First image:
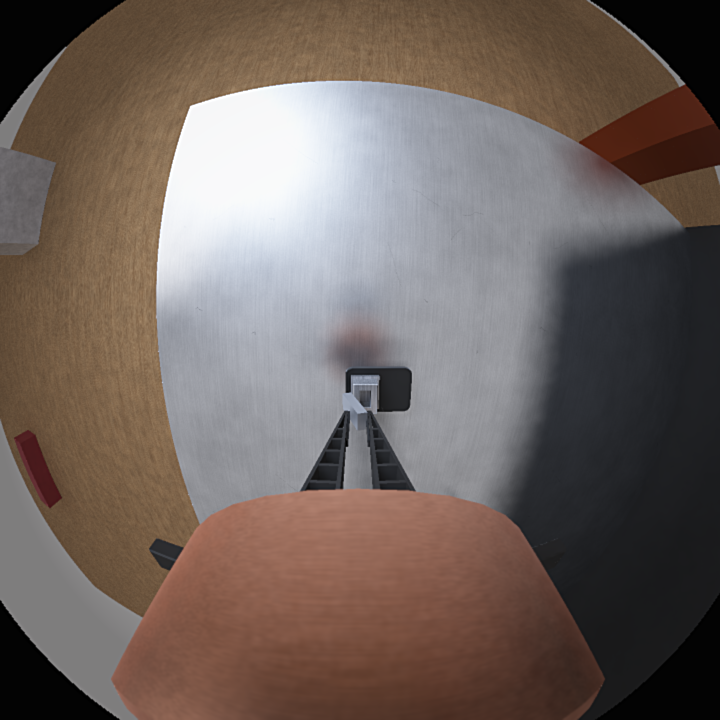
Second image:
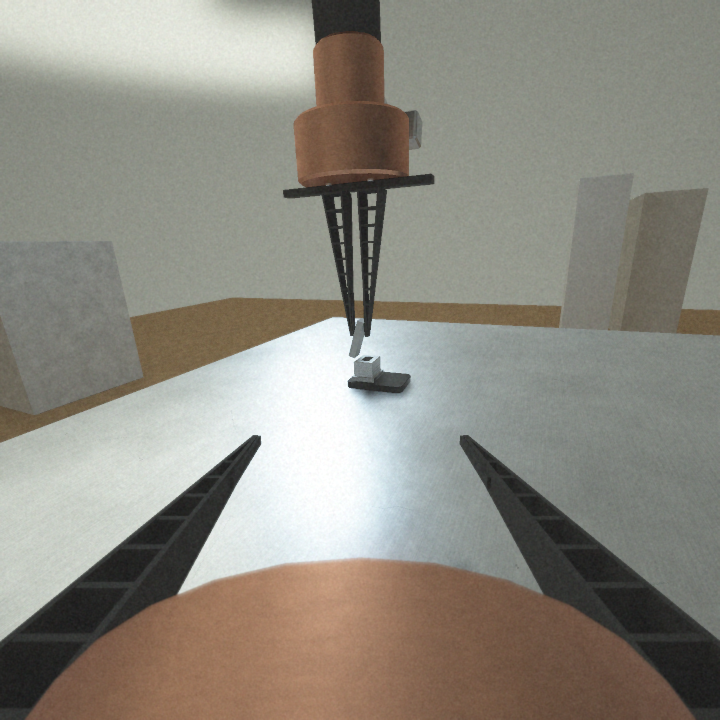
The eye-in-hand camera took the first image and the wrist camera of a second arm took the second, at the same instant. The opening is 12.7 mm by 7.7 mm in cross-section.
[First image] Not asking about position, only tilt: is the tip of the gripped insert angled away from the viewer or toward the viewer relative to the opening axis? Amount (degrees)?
Toward, 1°

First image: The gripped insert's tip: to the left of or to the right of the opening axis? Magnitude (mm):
Left, 12.8 mm

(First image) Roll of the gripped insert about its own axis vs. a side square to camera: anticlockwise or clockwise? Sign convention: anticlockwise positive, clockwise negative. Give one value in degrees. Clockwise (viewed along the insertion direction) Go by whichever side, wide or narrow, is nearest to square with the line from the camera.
-32

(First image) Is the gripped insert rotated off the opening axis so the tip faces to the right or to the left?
Left
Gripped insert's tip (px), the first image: (346, 400)
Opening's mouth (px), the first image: (365, 399)
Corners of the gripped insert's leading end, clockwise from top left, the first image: (342, 393), (351, 392), (351, 407), (342, 408)
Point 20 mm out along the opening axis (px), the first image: (366, 410)
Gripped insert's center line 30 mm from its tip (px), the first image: (360, 418)
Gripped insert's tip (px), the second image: (353, 355)
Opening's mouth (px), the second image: (367, 358)
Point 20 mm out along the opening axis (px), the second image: (366, 336)
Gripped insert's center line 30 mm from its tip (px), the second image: (361, 324)
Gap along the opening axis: 2.1 mm
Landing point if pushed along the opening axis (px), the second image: (353, 357)
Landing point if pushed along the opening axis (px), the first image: (347, 399)

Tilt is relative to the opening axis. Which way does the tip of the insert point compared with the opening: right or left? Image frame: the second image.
Left

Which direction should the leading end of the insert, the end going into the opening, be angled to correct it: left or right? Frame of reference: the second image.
right
